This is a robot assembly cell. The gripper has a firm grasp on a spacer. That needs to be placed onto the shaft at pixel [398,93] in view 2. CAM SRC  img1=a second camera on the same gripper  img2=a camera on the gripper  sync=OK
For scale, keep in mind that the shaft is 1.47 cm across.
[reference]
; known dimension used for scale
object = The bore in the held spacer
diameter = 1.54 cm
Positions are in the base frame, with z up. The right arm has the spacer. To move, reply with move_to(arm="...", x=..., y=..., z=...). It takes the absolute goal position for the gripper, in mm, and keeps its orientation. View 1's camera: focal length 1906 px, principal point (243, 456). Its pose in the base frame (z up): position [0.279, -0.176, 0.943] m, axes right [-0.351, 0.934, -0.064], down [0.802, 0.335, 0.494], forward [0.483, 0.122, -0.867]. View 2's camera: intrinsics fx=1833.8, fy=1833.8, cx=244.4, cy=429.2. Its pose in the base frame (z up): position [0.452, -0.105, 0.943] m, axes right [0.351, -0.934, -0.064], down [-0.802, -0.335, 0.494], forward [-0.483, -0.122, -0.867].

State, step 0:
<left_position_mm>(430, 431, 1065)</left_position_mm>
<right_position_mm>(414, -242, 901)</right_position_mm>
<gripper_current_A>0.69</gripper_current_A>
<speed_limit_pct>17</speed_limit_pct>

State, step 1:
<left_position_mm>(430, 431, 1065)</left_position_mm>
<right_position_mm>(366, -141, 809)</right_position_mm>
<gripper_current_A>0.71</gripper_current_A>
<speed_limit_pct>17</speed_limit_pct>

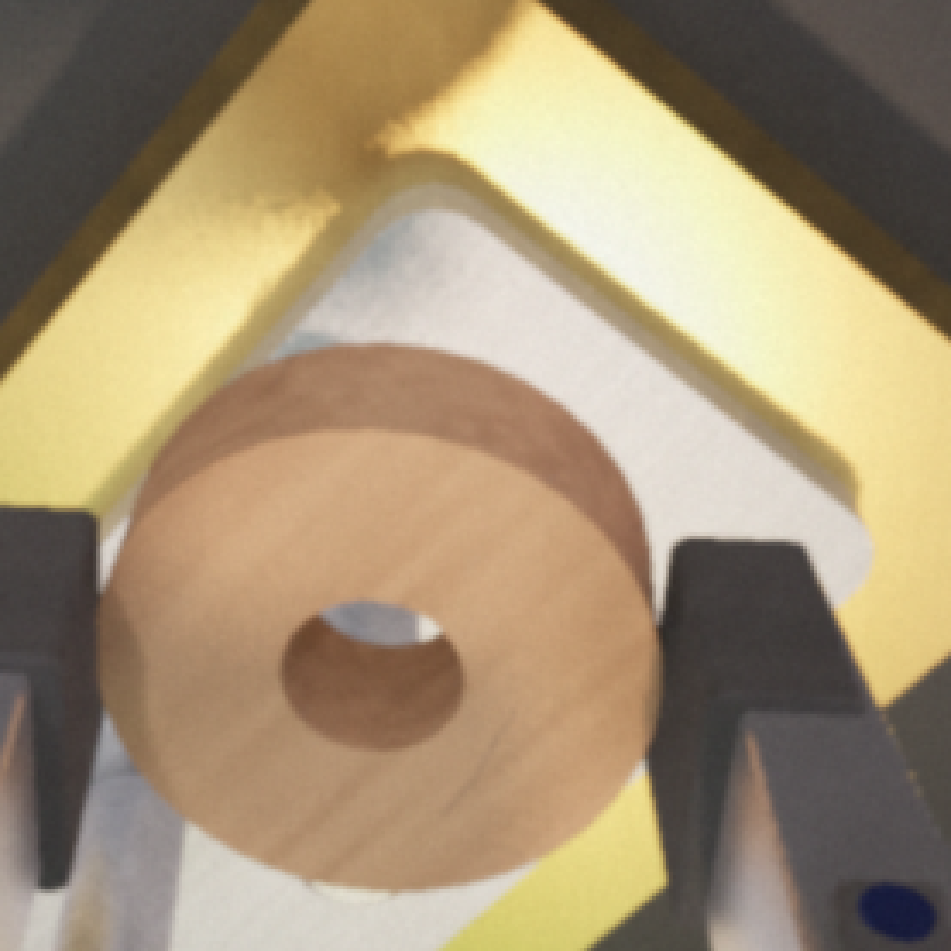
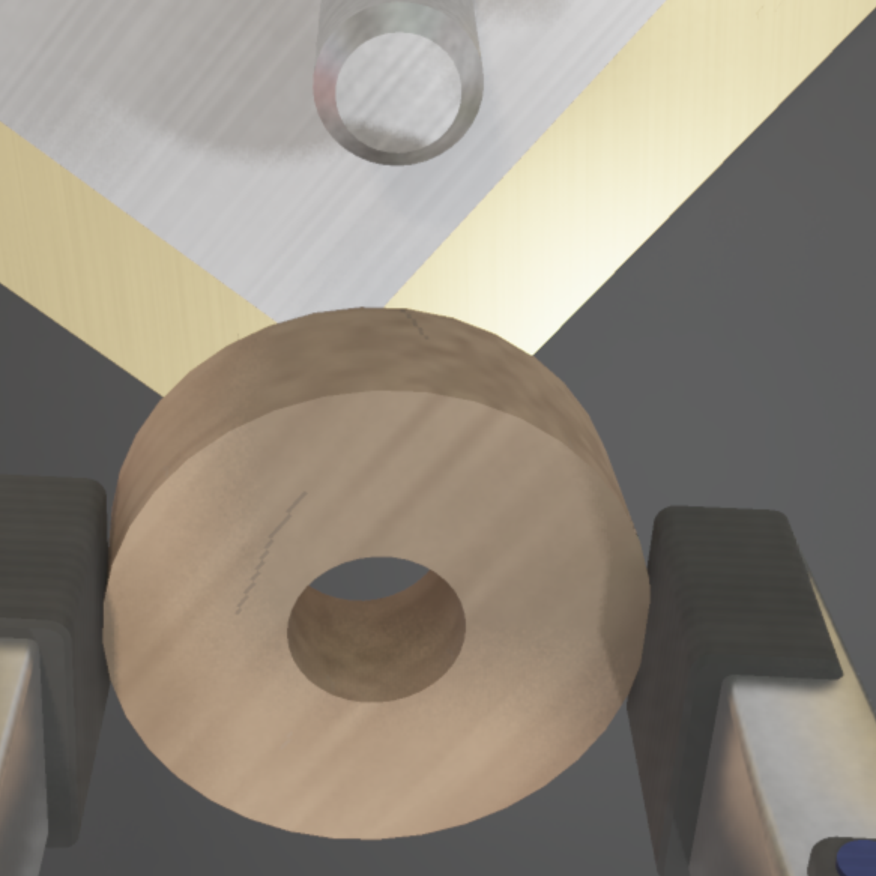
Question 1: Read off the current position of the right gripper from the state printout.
(366, -141, 809)

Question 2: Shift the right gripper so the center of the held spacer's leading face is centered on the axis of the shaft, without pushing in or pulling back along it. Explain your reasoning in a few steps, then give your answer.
Now at (366, -141, 809)
Move by (38, 13, 0)
x: 366 + 38 = 404
y: -141 + 13 = -128
z: 809 + 0 = 809
So: move_to(arm="right", x=404, y=-128, z=809)

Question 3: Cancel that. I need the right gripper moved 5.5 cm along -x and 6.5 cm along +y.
move_to(arm="right", x=311, y=-76, z=809)
